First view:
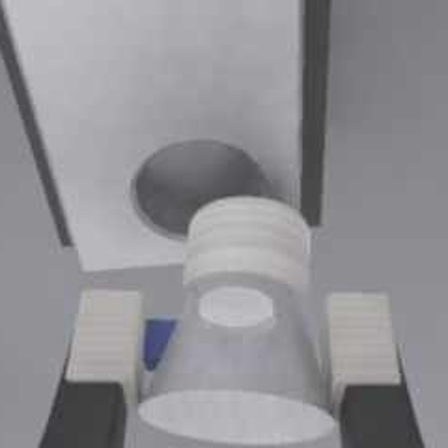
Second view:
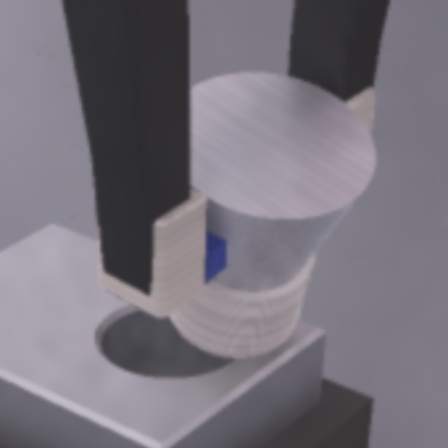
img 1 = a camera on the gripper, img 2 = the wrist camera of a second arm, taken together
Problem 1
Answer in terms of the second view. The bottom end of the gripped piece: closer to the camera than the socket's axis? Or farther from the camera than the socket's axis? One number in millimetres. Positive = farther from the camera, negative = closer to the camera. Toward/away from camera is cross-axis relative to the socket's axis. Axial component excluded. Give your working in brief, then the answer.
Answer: The second view: tip at [231, 309], socket at [170, 336]
The first view: tip at [249, 227], socket at [199, 195]
Let g be the gap along the axis, d the offset away from the second view's camera, and s the offset to the right in the second view
s ≈ 9.9 mm
In the second view it looks 4.5 mm out along the axis: 0.85 g + 0.52 d - 0.01 s = 4.5
In the first view it looks 6.3 mm out along the axis: 0.66 g - 0.48 d + 0.58 s = 6.3
Solving: g = 3.3 mm, d = 3.4 mm
=> +3.4
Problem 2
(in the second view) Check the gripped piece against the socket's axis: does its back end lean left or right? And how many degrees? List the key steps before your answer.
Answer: Tip at [231, 309]
30 mm back along its center line: [263, 171]
If it were straight, that would be at [237, 138]
The difference has a component of 25.4 px right
At about 6.67 px/mm, that's 25.4 / 6.67 = 3.8 mm
Its back end leans asin(3.8 / 30) = 7° that way, so its tip points left
=> 7° right
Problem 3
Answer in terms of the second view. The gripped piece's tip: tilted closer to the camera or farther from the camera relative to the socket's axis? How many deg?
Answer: 16° farther
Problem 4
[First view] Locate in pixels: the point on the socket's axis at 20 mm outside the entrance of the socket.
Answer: [203, 277]
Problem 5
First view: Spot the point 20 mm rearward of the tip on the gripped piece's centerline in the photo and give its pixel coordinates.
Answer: [242, 329]
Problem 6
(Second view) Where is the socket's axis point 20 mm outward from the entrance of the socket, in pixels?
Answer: [171, 227]
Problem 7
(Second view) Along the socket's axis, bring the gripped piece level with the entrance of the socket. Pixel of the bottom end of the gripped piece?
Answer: [230, 327]
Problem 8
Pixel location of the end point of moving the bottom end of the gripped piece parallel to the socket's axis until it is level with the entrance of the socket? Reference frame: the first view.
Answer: [248, 215]
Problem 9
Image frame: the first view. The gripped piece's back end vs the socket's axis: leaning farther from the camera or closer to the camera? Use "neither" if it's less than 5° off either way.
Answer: Farther
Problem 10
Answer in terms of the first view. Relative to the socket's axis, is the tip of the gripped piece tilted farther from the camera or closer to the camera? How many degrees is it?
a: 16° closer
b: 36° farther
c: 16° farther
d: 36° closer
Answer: a
